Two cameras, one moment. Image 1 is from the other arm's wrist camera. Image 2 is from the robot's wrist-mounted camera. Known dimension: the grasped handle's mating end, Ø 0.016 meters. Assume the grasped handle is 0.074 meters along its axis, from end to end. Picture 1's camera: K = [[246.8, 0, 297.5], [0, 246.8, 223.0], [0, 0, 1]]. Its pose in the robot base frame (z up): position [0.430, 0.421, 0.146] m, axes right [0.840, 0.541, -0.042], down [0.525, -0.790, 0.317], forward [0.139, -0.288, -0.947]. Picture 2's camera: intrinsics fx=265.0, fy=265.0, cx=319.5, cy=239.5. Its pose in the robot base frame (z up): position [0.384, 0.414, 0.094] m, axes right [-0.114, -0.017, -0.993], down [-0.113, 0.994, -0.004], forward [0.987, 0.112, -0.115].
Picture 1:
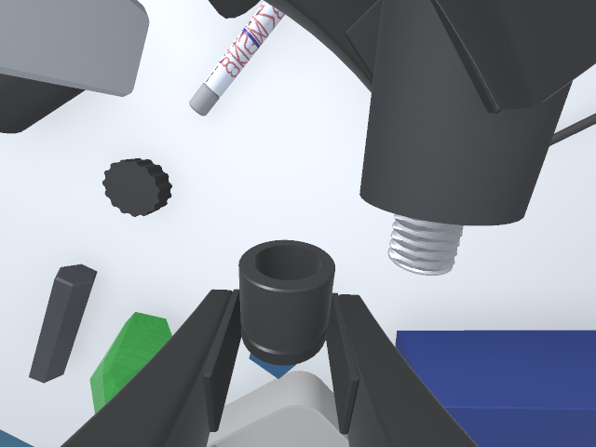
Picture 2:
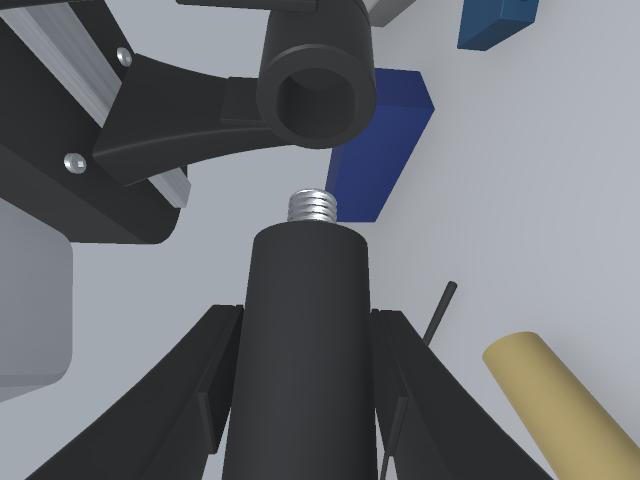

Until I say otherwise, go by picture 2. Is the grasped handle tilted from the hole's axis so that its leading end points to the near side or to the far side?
far side
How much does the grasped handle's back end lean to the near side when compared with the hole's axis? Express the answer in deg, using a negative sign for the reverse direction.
+3
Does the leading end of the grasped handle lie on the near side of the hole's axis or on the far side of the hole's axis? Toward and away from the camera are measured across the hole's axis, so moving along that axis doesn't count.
far side
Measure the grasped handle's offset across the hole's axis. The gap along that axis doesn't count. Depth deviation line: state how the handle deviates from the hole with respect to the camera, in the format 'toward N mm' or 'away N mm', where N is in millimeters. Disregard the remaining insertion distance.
away 34.5 mm
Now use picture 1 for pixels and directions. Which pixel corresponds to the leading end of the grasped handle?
(418, 259)
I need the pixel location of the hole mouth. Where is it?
(287, 260)
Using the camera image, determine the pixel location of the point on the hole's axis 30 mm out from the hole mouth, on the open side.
(293, 139)
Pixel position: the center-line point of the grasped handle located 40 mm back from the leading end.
(456, 88)
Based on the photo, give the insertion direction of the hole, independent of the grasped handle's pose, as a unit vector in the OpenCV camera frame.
[-0.06, 0.92, 0.38]
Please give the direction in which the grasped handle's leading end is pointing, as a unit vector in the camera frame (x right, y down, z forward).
[0.00, 0.92, 0.38]
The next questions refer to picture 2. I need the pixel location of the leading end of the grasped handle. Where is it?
(312, 201)
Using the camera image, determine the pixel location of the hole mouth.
(316, 108)
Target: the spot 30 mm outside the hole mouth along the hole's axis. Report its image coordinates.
(311, 239)
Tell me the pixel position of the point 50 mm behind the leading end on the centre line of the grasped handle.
(305, 372)
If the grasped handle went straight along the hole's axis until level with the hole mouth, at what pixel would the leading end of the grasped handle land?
(313, 197)
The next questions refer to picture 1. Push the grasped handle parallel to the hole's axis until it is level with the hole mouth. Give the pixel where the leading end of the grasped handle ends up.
(416, 265)
